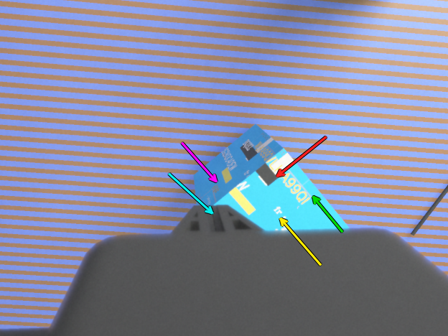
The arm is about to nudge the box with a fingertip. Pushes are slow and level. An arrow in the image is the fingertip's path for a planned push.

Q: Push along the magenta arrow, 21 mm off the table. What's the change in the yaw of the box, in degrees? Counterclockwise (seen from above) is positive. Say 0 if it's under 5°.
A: 9
